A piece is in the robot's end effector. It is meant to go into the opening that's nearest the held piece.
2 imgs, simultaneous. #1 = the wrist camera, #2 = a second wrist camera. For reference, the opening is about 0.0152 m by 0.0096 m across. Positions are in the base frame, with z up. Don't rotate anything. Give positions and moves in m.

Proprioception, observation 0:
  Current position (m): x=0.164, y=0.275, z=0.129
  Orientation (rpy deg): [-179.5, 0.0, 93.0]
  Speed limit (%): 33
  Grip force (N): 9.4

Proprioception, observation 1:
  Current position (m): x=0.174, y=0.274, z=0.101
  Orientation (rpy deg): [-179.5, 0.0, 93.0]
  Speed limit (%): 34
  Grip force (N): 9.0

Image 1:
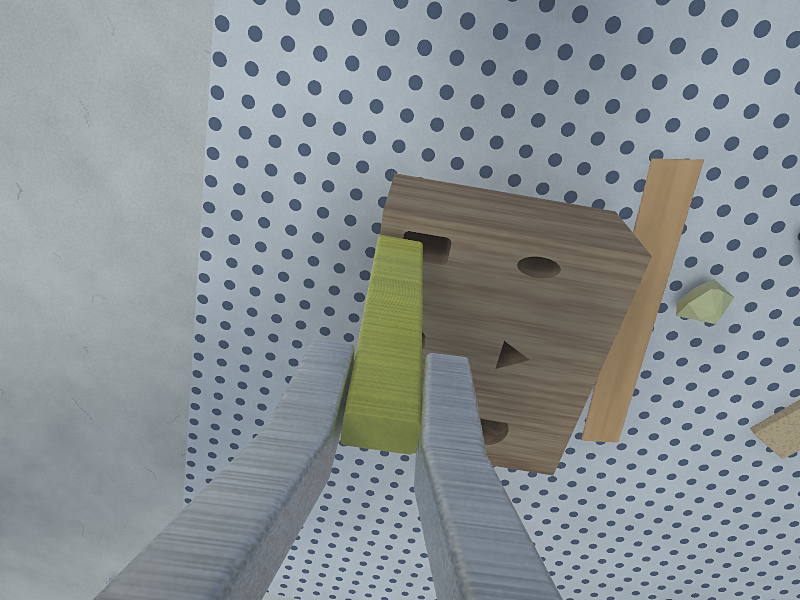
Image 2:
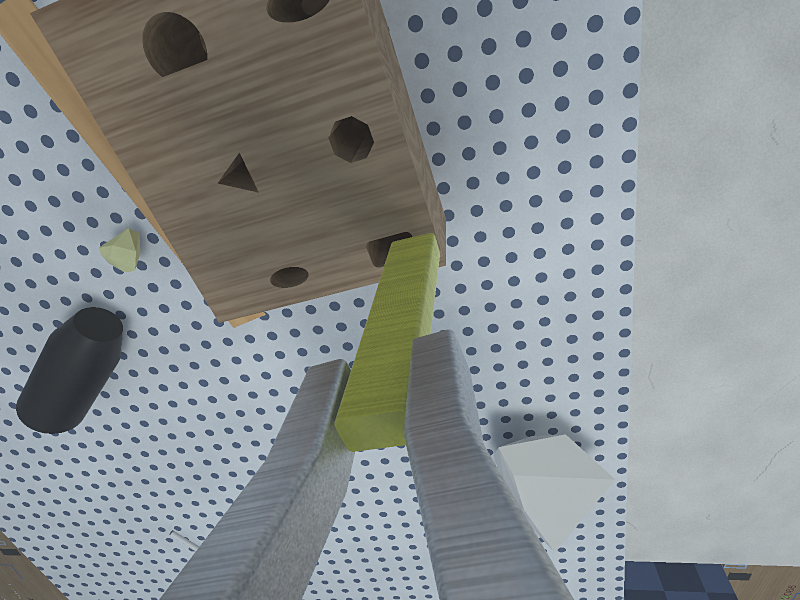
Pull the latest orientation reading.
[-179.5, 0.0, 93.0]
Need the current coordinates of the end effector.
x=0.174, y=0.274, z=0.101
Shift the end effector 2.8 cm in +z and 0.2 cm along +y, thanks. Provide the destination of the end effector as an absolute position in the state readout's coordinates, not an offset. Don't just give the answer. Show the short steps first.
Now at x=0.174, y=0.274, z=0.101
Move by x=0.000, y=0.002, z=0.028
x: 0.174 + 0.000 = 0.174
y: 0.274 + 0.002 = 0.276
z: 0.101 + 0.028 = 0.129
Answer: x=0.174, y=0.276, z=0.129
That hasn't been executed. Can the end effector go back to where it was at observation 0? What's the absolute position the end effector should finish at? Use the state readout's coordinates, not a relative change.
x=0.164, y=0.275, z=0.129
